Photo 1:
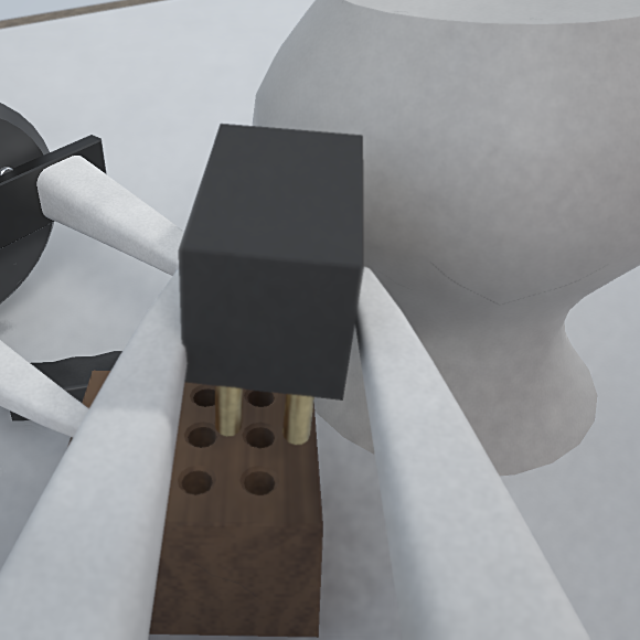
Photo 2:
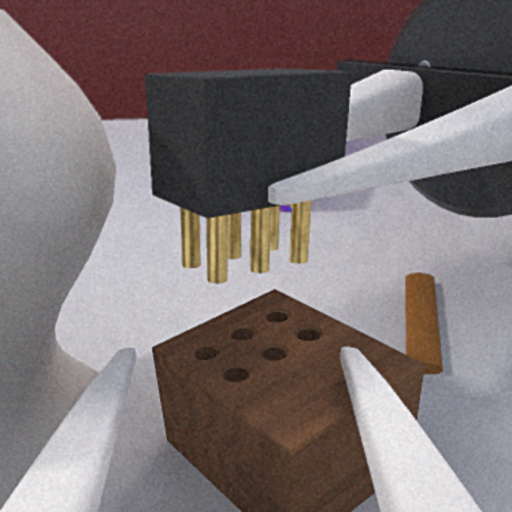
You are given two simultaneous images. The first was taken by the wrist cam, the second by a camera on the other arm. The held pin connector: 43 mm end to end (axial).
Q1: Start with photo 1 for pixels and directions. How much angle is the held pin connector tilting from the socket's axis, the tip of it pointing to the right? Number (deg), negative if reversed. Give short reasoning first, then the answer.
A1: Tip at [268, 378]
30 mm back along its center line: [277, 253]
If it were straight, that would be at [267, 240]
The difference has a component of 8.5 px to the right
At about 6.0 px/mm, that's 8.5 / 6.0 = 1.4 mm
Its back end leans asin(1.4 / 30) = 3° that way, so its tip points to the left
Answer: -3

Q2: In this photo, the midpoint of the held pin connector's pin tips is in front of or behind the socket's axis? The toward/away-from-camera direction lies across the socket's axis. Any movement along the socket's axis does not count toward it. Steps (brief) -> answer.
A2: Photo 1: tip at [268, 378], socket at [231, 434]
Photo 2: tip at [245, 262], socket at [257, 341]
Let g be the gap along the axis, d the offset away from photo 1's camera, and s the offset to the right in photo 1
s ≈ 7.7 mm
In photo 1 it looks 9.9 mm out along the axis: 0.72 g + 0.7 d - 0.02 s = 9.9
In photo 2 it looks 19.7 mm out along the axis: 0.82 g - 0.38 d + 0.42 s = 19.7
Solving: g = 18.1 mm, d = -4.3 mm
Answer: In front

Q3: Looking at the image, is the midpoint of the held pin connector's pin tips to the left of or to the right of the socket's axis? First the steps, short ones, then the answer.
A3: Tip at [268, 378], socket at [231, 434]
Gap along the axis ≈ 18.1 mm
Pushed straight in, it lands at [269, 448]
Its miss has a component of 38.0 px to the right
Scale that way ≈ 4.91 px/mm
Offset = 38.0 / 4.91 = 7.7 mm
Answer: Right

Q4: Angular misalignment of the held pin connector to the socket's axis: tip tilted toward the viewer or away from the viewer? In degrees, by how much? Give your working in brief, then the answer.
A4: Tip at [268, 378]
30 mm back along its center line: [277, 253]
If it were straight, that would be at [267, 240]
The difference has a component of 11.4 px toward the viewer
At about 3.01 px/mm, that's 11.4 / 3.01 = 3.8 mm
Its back end leans asin(3.8 / 30) = 7° that way, so its tip points away from the viewer
Answer: Away, 7°

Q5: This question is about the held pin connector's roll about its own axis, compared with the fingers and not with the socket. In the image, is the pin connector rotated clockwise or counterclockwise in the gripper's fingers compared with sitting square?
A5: clockwise

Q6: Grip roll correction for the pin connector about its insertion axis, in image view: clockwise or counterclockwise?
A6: counterclockwise

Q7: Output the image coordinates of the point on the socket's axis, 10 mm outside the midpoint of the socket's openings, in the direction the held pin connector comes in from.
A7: [229, 397]

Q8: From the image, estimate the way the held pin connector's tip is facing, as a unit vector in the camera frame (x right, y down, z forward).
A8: [-0.02, 0.80, 0.60]

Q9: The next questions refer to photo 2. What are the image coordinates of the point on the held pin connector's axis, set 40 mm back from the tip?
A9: [247, 89]

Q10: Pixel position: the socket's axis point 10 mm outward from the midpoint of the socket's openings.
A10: [256, 308]

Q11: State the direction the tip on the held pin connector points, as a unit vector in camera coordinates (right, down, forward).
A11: [0.01, 0.90, 0.44]

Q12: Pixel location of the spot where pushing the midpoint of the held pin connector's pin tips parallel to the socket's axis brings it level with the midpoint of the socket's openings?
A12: [248, 324]

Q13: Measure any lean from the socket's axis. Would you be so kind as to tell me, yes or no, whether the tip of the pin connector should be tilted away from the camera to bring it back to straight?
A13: Yes

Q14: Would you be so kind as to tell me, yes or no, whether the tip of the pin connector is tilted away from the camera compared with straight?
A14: No
